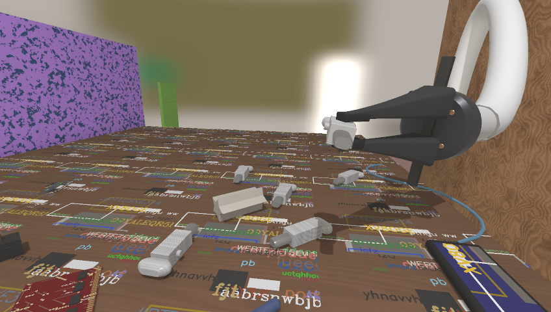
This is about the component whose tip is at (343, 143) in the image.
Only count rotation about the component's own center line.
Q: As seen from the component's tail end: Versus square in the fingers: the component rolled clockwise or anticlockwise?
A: anticlockwise
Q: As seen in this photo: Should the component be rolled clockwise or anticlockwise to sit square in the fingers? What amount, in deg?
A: anticlockwise, 5.0°
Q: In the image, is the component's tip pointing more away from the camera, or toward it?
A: toward
